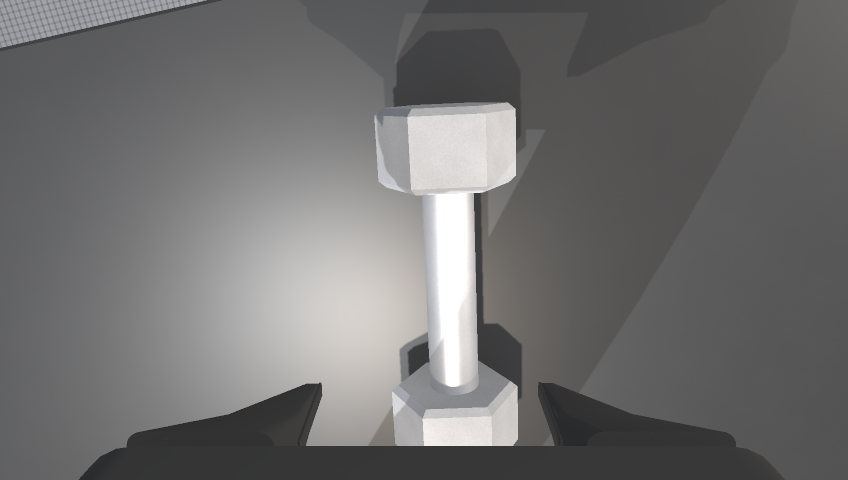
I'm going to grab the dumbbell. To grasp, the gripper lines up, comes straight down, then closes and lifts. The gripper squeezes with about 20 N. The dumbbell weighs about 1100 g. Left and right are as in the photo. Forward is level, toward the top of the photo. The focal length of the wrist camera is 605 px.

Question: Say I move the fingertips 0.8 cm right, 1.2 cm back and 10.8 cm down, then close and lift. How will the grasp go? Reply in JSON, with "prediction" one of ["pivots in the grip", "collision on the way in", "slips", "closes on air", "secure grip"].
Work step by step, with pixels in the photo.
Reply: Open fingertips: (380, 299) and (514, 298)
Their height above the table: 3.7 cm
Way in: clear.
The fingers overlap it by 0.2 cm from their tips.
They meet a corner or a slope.
That's too steep for friction to hold.
Answer: {"prediction": "slips"}

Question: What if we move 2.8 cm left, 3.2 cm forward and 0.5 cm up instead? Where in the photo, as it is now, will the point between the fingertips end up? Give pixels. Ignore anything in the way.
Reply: (325, 288)

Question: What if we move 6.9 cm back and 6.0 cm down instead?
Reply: (429, 471)

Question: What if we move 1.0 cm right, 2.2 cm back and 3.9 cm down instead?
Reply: (457, 391)

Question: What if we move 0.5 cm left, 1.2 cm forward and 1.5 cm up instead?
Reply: (410, 374)

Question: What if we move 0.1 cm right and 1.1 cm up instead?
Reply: (433, 408)

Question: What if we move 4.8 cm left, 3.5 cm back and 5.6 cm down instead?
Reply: (308, 399)
